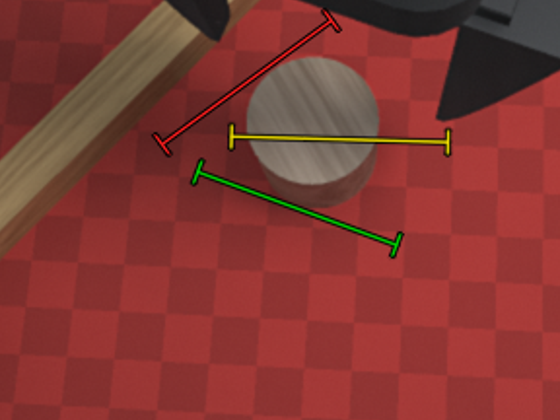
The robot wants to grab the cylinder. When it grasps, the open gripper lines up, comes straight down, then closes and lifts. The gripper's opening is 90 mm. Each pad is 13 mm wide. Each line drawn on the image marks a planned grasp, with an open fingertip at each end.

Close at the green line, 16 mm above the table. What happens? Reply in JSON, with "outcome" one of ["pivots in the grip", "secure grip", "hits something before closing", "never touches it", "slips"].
{"outcome": "slips"}
